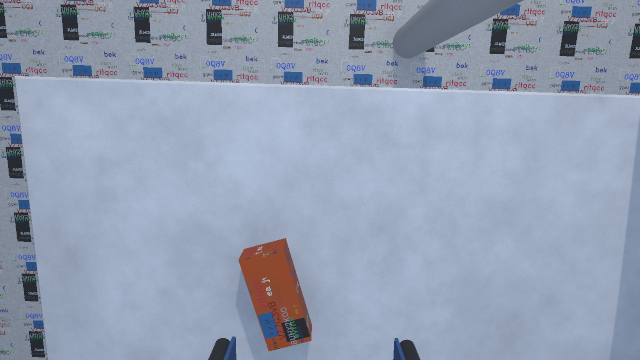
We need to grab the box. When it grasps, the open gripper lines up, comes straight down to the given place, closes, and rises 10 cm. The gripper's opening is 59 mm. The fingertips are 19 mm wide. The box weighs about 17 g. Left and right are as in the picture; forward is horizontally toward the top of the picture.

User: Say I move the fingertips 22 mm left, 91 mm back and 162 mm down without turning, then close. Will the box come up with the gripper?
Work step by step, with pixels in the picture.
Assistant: Open fingertips: [255, 330] and [325, 331]
Their height above the table: 8 mm
Way in: clear.
The fingers overlap it by 15 mm from their tips.
Width at the pads: 39 mm
Once gripped, the pads press on it about 10° from head-on.
Weight: about 17 g
Center of mass: [277, 294], 36 mm horizontally from the middle of where it's gripped
The pads can hold that.
Answer: Yes
